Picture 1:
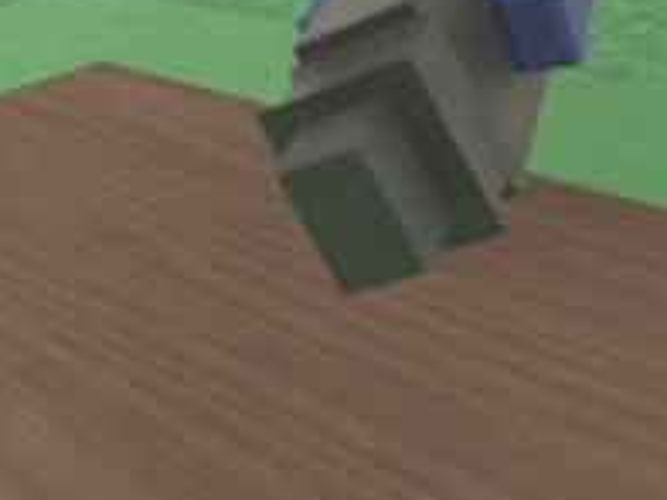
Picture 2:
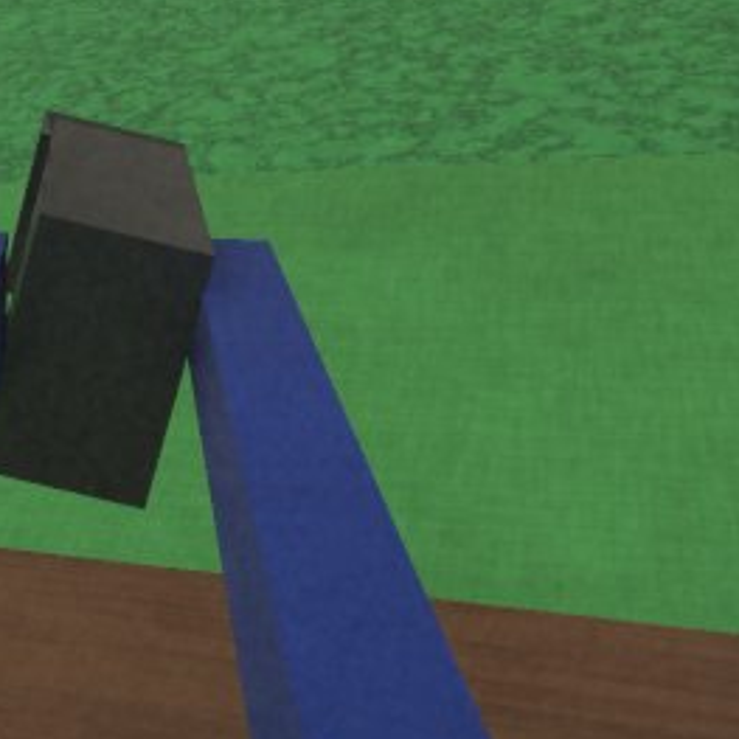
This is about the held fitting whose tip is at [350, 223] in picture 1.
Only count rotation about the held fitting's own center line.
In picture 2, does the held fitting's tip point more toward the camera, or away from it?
away

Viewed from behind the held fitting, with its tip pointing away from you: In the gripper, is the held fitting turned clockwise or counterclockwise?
clockwise

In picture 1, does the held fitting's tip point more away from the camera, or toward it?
toward
